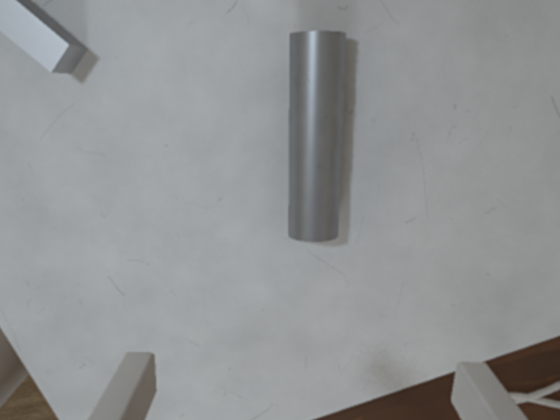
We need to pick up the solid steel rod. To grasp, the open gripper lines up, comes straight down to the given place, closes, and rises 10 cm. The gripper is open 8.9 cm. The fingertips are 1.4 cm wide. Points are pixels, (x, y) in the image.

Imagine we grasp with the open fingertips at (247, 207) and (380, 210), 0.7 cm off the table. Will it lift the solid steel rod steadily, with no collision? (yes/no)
no
